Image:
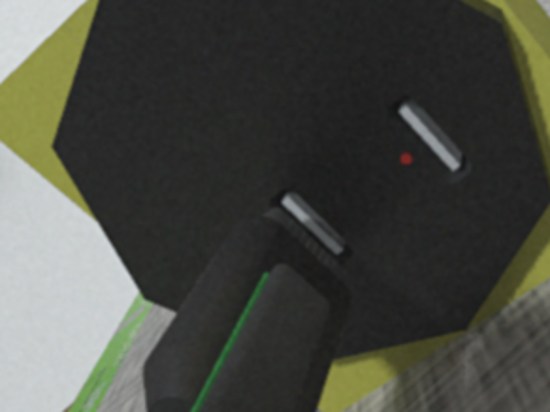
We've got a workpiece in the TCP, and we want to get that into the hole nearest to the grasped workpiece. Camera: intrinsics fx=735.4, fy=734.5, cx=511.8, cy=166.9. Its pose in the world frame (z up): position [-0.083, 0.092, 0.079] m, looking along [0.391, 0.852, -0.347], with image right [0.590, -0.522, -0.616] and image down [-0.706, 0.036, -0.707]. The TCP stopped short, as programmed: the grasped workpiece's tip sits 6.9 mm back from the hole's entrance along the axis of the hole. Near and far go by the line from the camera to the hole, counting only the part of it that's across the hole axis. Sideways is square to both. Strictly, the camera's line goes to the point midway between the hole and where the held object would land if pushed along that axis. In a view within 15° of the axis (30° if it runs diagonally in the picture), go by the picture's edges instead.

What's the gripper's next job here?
It's lined up and straight, so slide it straight in.
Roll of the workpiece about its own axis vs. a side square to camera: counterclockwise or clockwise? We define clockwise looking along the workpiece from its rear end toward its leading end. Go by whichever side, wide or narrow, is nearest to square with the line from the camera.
Clockwise
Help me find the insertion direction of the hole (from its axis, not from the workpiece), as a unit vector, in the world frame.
[0.66, 0.75, 0.00]
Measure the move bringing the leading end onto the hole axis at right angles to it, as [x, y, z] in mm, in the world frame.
[0.0, 0.0, 0.0]
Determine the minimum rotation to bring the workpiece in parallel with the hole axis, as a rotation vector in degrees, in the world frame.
[0, 0, 0]
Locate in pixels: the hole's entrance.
x=312, y=228
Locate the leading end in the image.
x=303, y=247
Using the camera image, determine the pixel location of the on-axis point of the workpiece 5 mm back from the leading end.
x=296, y=261
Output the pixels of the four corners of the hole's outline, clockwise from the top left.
x=265, y=202, x=287, y=185, x=357, y=253, x=335, y=268
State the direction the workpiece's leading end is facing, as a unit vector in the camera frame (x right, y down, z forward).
[0.00, -0.44, 0.90]
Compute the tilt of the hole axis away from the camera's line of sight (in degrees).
34
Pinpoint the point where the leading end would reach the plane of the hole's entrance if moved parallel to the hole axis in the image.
x=312, y=228
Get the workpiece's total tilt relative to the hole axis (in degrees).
0
